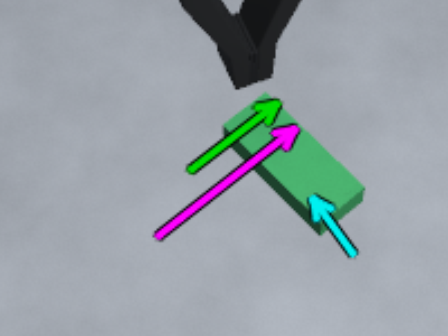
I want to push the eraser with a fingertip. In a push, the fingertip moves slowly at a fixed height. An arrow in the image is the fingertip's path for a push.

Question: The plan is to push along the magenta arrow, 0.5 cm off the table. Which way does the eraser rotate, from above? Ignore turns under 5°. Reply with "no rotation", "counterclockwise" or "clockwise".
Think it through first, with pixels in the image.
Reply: The push goes from [158, 235] to [294, 129].
In the image, it goes mostly right.
The center of mass is at [292, 163].
The push's line passes above the center of mass.
Pushing right, above the center of mass, turns it clockwise.
Answer: clockwise
